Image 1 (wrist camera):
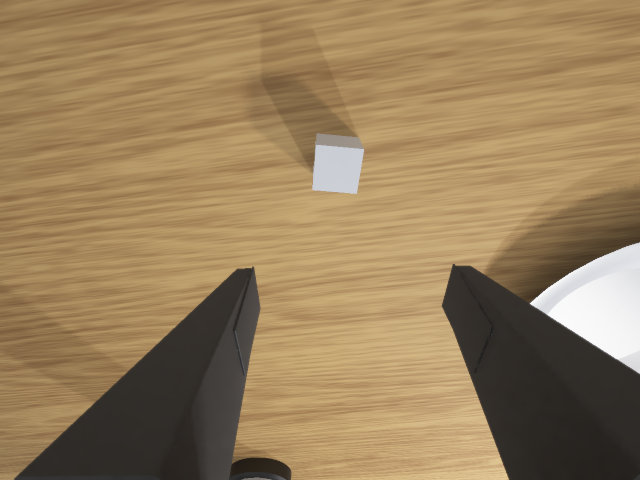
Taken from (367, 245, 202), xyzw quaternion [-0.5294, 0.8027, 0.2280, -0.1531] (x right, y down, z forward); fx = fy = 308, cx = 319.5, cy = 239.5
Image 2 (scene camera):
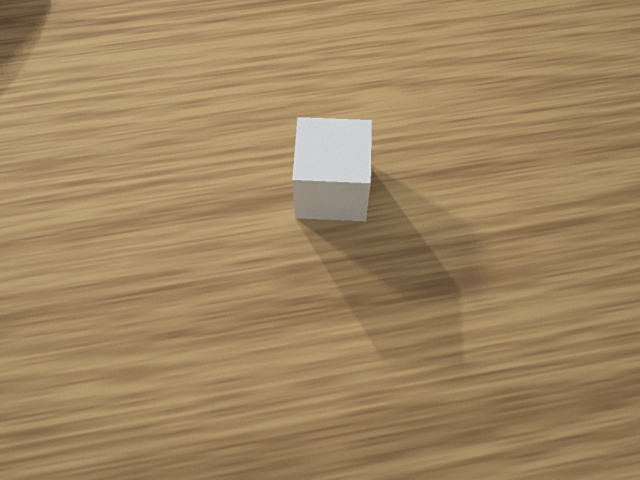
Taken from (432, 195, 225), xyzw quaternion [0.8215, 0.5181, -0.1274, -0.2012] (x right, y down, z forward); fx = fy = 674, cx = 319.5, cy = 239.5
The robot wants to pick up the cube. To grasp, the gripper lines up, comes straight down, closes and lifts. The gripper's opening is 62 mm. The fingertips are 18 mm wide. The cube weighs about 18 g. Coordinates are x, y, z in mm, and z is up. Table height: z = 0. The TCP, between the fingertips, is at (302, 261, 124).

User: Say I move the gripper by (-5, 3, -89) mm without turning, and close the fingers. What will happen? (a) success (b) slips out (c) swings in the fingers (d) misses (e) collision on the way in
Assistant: d

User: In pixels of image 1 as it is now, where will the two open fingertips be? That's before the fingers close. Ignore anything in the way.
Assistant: (283, 195) and (390, 193)

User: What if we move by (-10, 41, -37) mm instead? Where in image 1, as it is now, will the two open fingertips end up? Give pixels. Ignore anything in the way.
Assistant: (205, 278) and (336, 276)

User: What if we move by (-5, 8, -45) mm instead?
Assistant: (264, 236) and (397, 234)
